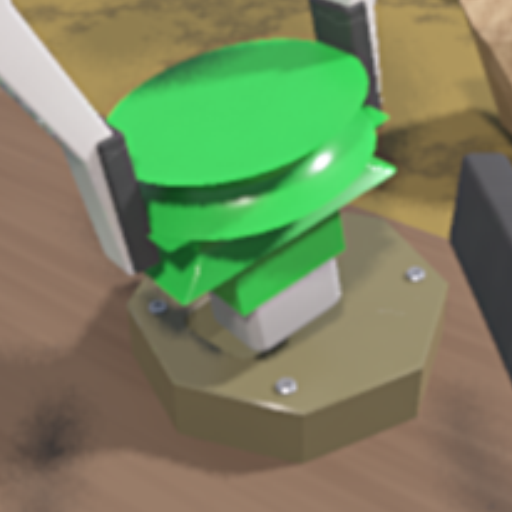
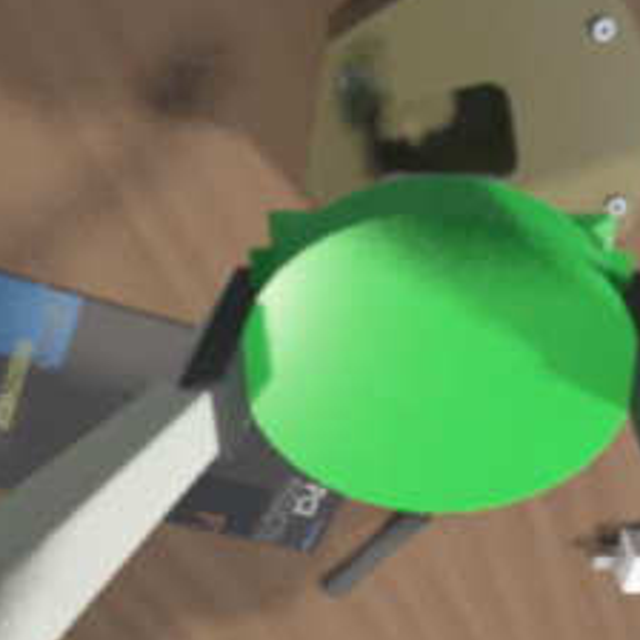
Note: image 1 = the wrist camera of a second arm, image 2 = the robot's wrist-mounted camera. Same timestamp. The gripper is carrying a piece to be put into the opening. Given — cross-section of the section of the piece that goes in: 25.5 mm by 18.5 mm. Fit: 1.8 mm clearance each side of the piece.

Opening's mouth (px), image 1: (252, 309)
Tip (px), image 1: (278, 309)
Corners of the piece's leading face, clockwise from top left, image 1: (213, 318), (294, 266), (342, 298), (259, 355)
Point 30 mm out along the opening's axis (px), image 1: (249, 208)
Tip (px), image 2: (441, 214)
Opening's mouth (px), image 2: (443, 143)
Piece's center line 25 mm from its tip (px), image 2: (440, 273)
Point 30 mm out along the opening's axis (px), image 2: (463, 216)
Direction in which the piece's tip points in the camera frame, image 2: [0.00, -0.42, 0.91]
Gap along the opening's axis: 8.8 mm
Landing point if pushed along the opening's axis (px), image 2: (436, 193)
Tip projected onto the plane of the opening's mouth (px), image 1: (278, 337)

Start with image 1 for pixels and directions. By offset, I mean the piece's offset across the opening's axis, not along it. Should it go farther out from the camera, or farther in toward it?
Farther out from the camera, 10.1 mm.

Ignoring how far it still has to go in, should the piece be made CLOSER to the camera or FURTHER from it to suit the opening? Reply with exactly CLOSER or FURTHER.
FURTHER

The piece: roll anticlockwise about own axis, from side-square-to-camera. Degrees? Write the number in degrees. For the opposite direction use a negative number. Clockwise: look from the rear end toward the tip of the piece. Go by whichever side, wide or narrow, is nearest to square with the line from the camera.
30.6

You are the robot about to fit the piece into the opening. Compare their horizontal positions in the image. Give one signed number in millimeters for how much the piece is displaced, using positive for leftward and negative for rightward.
-5.9 mm

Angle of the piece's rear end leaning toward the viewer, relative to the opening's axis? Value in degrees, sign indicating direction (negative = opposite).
0.0

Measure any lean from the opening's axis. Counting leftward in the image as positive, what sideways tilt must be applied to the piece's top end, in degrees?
-8.6°

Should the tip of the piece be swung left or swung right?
It should be swung left.

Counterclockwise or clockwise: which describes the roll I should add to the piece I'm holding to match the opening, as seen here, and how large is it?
Counterclockwise, 10.9°.

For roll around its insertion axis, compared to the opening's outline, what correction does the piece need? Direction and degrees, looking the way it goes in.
Counterclockwise 10.9°

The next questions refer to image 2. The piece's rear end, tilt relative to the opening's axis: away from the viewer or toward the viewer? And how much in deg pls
6.6 degrees toward

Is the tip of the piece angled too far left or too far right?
Too far right
